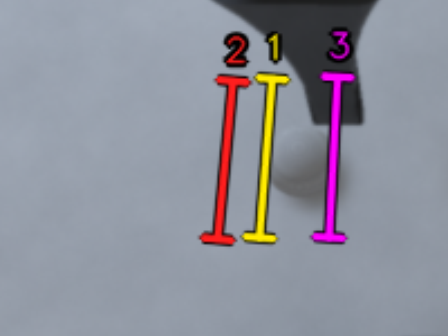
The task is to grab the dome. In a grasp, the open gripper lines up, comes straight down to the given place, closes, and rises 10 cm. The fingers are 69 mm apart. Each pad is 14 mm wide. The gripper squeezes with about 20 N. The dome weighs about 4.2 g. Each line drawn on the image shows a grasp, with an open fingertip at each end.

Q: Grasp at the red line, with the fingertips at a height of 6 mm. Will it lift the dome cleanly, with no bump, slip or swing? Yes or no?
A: No
